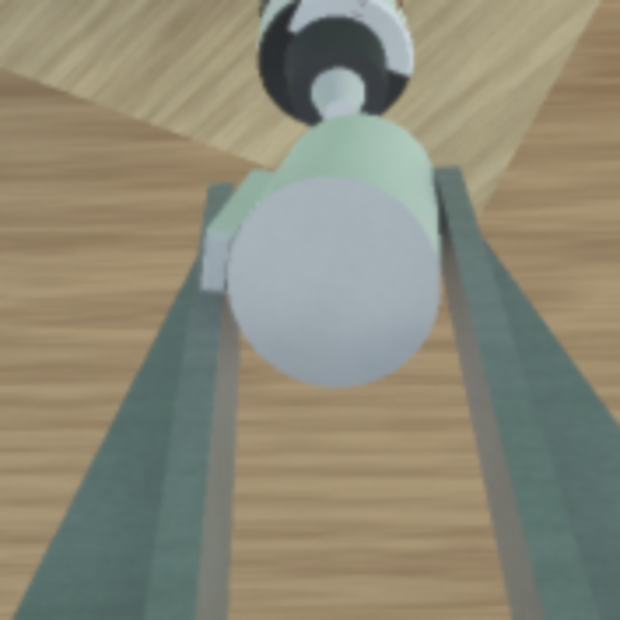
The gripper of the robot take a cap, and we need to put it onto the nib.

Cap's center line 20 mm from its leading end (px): [346, 232]
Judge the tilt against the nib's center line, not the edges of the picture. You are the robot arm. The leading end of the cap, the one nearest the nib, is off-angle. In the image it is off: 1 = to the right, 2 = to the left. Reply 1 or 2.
1
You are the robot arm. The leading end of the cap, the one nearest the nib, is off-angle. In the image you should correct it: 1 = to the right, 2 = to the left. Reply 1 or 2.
2
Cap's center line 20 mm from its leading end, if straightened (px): [369, 298]
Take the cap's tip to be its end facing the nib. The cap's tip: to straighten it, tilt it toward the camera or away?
Toward, by 20°.
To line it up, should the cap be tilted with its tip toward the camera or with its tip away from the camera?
Tilt it 20° with its tip toward the camera.
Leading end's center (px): [358, 190]
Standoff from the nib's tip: 20.7 mm
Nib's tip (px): [340, 114]
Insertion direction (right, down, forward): [0.03, -0.38, 0.92]
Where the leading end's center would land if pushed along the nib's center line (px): [348, 106]
